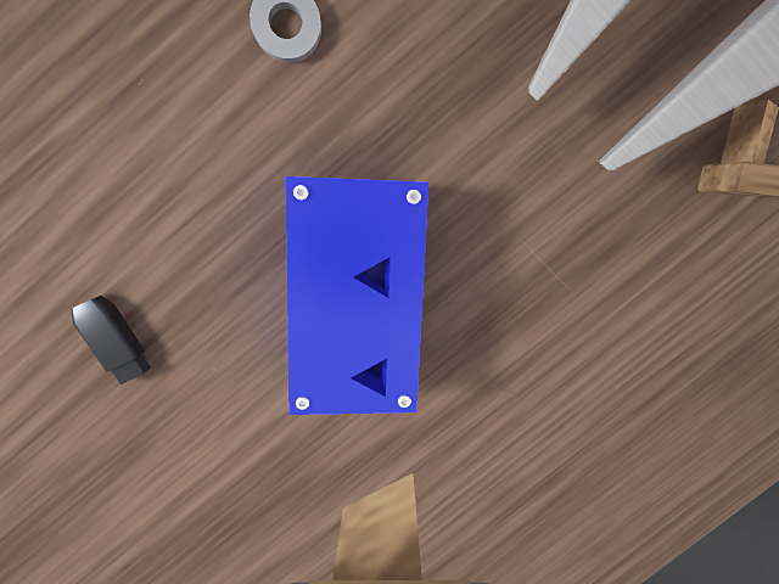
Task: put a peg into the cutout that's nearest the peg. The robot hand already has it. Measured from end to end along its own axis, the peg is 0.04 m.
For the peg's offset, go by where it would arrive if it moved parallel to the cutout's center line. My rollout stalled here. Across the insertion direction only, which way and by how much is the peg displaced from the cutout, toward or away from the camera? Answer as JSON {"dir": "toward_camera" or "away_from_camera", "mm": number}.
{"dir": "toward_camera", "mm": 10}
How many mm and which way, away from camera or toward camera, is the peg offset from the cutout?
10 mm toward the camera.
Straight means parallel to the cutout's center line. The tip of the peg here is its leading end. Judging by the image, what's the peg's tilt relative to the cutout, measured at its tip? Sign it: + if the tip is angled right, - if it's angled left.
6°
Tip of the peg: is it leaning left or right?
Right.
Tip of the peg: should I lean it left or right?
Left.
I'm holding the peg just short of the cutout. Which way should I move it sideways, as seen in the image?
Right.
